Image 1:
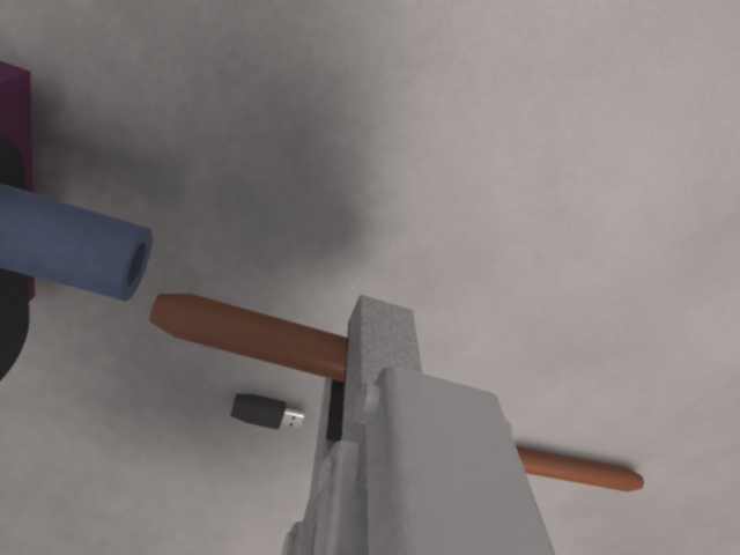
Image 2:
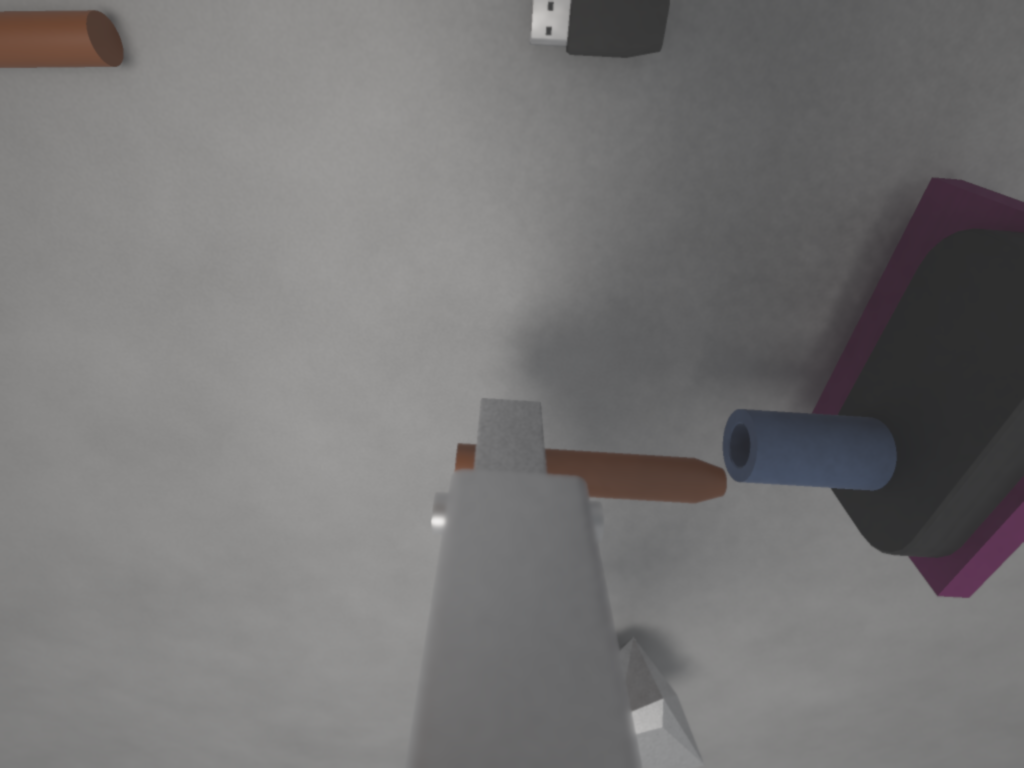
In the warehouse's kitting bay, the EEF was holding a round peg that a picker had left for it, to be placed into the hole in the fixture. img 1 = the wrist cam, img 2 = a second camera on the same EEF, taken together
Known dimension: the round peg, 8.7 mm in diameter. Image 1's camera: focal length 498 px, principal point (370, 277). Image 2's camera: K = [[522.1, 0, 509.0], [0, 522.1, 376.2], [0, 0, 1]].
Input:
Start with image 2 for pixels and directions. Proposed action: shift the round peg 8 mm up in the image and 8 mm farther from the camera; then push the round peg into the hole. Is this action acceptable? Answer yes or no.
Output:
Yes. It's already straight, so go ahead.
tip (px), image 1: (155, 307)
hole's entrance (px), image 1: (137, 264)
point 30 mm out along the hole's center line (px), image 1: (282, 305)
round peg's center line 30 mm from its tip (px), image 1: (311, 350)
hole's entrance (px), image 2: (738, 445)
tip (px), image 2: (720, 482)
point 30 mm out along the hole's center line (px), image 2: (598, 436)
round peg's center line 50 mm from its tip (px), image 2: (462, 466)
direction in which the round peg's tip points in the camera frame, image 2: [1.00, 0.07, 0.03]
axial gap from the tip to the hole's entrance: 7 mm
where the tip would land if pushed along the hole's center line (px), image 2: (758, 484)
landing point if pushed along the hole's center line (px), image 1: (113, 296)
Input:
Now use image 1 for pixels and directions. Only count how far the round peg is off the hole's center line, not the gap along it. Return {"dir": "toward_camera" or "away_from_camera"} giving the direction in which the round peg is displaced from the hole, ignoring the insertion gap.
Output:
{"dir": "toward_camera"}
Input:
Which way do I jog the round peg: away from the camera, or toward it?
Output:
away
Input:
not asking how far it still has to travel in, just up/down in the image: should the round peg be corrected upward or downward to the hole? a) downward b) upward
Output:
b
